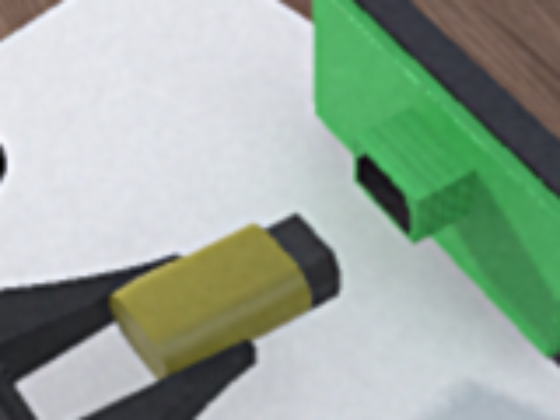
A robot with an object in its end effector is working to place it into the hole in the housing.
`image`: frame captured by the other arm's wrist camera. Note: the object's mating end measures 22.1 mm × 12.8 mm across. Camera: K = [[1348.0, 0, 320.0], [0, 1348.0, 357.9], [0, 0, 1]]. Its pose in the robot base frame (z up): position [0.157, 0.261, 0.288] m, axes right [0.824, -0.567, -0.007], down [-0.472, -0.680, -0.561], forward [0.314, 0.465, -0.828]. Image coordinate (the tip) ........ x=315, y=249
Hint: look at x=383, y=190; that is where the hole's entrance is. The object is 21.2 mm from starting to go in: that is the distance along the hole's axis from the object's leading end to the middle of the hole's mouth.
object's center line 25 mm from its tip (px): x=229, y=293
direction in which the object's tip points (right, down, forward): [0.81, -0.45, 0.37]
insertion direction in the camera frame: [0.82, -0.47, 0.31]
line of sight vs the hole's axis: 65.9 deg
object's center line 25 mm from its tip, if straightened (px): x=228, y=296
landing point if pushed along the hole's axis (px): x=385, y=211

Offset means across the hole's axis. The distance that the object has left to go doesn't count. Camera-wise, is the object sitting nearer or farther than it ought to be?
farther

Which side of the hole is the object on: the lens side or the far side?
the far side

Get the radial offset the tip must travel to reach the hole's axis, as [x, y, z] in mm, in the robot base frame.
[0.0, 1.2, 6.6]

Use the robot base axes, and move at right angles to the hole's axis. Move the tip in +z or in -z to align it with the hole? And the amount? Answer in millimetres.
7 mm +z

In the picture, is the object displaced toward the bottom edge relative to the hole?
Yes

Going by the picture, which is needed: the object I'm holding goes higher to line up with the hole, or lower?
higher

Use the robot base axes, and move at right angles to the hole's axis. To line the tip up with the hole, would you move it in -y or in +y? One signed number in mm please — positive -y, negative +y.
-1

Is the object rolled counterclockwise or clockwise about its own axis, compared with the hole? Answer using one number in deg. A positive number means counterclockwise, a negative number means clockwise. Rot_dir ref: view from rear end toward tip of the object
0.0

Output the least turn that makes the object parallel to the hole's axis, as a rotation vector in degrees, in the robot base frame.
[0, -4, -1]

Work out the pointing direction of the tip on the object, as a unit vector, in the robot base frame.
[1.00, 0.02, -0.06]
